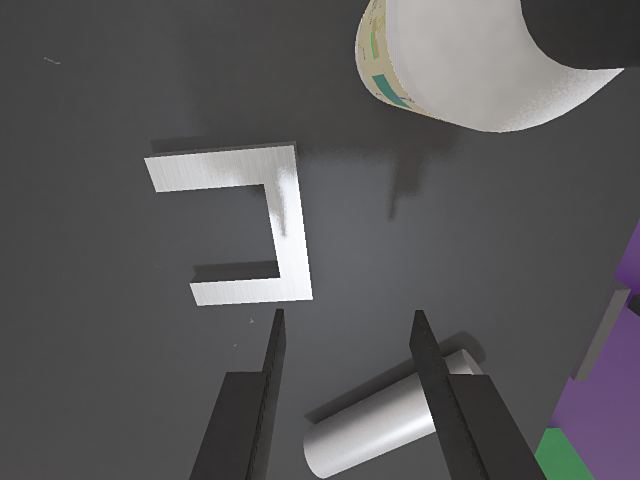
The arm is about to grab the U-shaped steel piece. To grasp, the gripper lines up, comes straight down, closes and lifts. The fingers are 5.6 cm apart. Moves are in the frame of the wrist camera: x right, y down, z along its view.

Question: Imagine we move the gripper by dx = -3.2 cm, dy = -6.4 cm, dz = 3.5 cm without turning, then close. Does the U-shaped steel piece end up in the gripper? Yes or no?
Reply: No

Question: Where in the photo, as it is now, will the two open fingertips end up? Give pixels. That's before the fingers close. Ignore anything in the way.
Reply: (235, 194) and (334, 194)

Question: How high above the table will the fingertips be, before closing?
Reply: 0.7 cm

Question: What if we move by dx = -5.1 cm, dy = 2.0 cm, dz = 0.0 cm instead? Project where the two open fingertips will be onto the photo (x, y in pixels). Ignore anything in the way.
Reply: (172, 369) and (297, 371)

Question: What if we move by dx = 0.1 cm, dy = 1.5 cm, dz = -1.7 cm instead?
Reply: (282, 376) and (427, 378)

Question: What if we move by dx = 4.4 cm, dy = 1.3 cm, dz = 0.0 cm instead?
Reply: (382, 355) and (509, 357)

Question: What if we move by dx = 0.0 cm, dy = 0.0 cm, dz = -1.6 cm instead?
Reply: (280, 337) and (424, 339)

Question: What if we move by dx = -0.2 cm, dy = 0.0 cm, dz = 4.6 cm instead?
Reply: (290, 303) and (383, 304)

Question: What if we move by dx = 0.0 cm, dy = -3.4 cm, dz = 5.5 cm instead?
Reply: (295, 247) and (384, 247)

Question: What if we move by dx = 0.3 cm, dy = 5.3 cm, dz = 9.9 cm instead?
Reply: (304, 356) and (376, 356)
